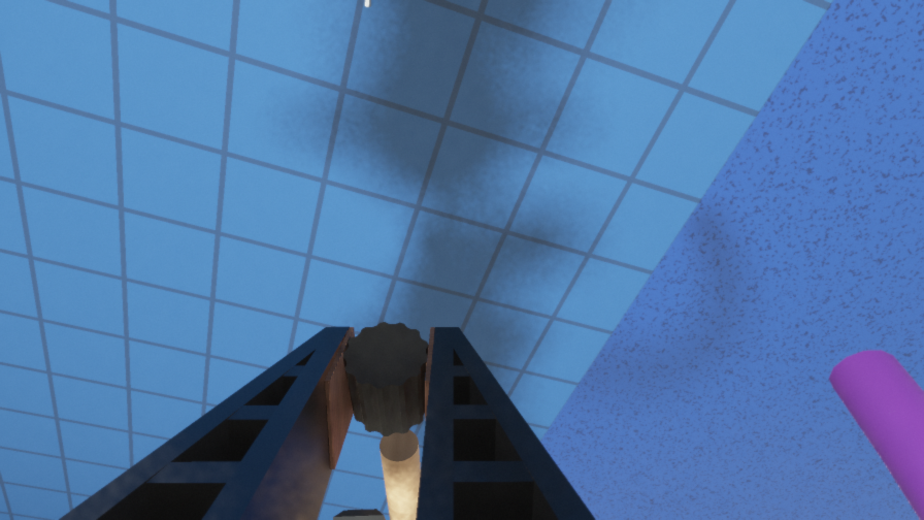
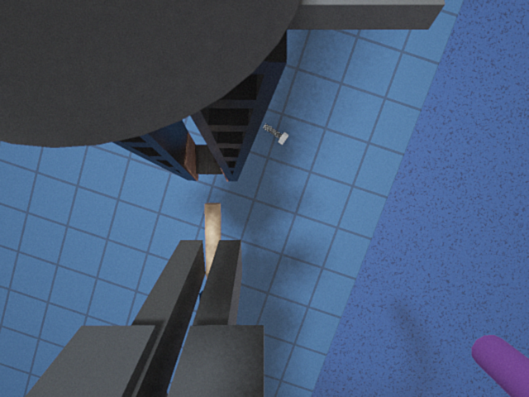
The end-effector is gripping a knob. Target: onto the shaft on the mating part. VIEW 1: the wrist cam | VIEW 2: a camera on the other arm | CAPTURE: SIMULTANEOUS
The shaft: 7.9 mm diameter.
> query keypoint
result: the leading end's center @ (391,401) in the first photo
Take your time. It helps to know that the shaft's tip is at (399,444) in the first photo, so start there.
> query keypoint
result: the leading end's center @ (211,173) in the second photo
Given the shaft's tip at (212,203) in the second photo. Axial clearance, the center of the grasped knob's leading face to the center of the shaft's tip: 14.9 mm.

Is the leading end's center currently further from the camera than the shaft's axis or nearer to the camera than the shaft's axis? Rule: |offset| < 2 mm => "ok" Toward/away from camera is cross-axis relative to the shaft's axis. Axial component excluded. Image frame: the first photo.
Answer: ok
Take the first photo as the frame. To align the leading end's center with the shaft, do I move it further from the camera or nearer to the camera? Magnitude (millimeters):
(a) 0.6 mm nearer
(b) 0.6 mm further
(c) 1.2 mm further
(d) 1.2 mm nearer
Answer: c
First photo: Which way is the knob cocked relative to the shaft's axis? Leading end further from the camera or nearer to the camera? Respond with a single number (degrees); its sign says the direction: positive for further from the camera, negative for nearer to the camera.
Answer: 3
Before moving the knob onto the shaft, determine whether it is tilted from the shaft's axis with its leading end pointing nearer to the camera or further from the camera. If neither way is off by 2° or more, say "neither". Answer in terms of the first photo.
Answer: further
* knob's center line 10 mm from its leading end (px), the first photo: (387,366)
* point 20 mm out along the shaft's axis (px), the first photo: (391,377)
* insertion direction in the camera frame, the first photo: [0.00, 0.80, 0.60]
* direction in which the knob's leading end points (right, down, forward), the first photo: [-0.01, 0.77, 0.64]
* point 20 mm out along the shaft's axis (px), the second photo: (212,162)
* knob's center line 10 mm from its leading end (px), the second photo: (210,152)
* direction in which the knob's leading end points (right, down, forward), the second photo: [-0.01, 0.98, 0.18]
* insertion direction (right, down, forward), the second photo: [-0.01, 0.99, 0.12]
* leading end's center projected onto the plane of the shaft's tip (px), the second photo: (211,203)
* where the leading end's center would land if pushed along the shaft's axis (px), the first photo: (397,449)
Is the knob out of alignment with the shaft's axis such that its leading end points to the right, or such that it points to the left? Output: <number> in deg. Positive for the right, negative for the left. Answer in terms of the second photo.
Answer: 0
